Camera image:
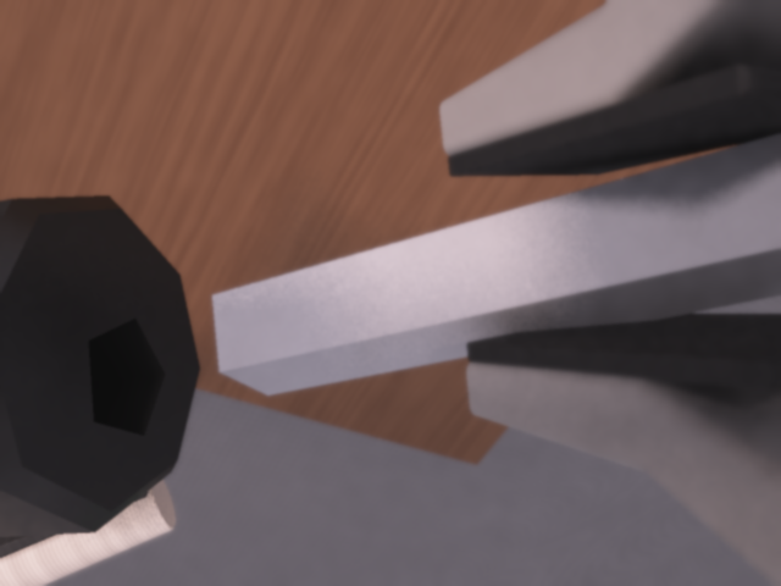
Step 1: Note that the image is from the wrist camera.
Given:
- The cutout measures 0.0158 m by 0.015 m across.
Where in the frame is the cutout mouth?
(127, 377)

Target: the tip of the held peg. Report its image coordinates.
(249, 336)

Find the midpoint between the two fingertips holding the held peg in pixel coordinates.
(535, 251)

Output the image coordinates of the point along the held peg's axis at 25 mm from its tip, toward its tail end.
(422, 294)

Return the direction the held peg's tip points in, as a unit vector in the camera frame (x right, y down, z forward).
[-0.89, 0.22, 0.40]

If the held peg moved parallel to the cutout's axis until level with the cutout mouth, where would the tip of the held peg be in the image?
(147, 349)

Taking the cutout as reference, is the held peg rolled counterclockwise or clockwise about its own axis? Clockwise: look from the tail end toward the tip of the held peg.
Clockwise

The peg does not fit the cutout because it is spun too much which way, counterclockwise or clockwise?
clockwise

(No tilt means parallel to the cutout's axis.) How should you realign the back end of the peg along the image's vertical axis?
Tilt it down

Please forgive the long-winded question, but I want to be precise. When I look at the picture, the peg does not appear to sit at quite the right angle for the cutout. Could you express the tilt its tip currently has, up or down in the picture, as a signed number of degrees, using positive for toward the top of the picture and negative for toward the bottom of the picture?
-5°

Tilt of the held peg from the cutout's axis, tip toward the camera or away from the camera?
Away

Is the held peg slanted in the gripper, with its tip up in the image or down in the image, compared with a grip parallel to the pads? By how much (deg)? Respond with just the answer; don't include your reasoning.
8 degrees down

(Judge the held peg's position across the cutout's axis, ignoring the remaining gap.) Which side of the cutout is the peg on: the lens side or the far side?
the far side
